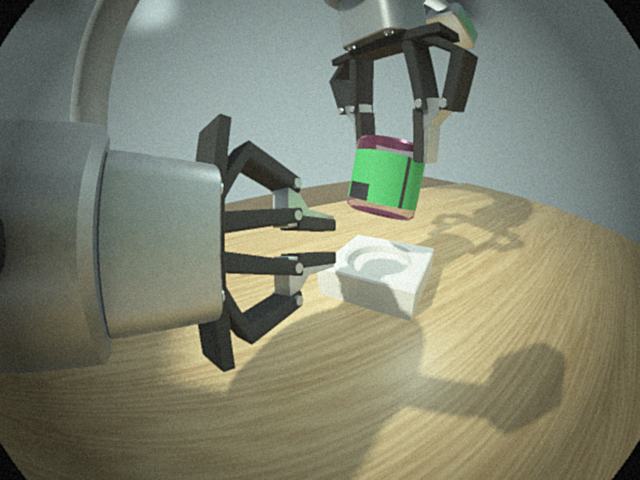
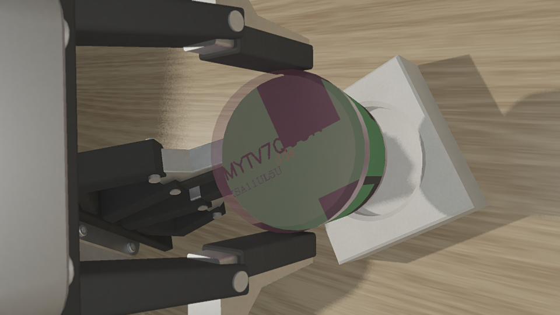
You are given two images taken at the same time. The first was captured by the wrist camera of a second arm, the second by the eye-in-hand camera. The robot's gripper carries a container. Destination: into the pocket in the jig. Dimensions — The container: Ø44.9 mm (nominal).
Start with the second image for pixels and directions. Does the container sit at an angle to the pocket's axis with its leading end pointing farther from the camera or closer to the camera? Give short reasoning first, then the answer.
If it were straight, the container would be seen about 31° from end-on
It's seen about 15° from end-on
Its rear end leans 31 - 15 = 16° closer to the camera, so its leading end points farther from the camera
=> farther
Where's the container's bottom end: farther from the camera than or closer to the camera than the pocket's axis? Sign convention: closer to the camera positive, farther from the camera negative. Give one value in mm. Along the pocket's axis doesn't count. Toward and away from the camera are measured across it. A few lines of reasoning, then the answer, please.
The second image: leading end at x=324, y=156, pocket at x=366, y=160
The first image: leading end at x=379, y=212, pocket at x=379, y=256
Let g be the gap along the axis, d the offset away from the second image's camera, and s the offset downward in the second image
s ≈ 0.1 mm
In the second image it looks 14.8 mm out along the axis: 0.44 g + 0.9 d = 14.8
In the first image it looks 28.7 mm out along the axis: 0.89 g - 0.28 d - 0.37 s = 28.7
Solving: g = 32.5 mm, d = 0.6 mm
=> -0.6
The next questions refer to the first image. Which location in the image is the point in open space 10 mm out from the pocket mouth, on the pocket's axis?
x=380, y=243
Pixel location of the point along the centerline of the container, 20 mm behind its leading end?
x=386, y=182
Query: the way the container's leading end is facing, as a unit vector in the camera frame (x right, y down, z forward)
[-0.16, 0.94, 0.29]
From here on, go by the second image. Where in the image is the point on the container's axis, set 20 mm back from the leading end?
x=308, y=154
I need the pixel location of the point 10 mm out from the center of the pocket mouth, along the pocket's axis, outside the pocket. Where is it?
x=355, y=159
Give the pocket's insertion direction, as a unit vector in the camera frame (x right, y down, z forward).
[0.60, 0.05, 0.80]
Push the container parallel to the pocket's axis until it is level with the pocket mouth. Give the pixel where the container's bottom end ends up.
x=365, y=160
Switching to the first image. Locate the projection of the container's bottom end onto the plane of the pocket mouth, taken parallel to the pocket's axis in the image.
x=379, y=256
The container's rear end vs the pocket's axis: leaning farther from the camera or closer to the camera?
farther
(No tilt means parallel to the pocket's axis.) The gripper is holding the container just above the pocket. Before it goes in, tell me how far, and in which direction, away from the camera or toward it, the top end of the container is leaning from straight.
10 degrees, away from the camera
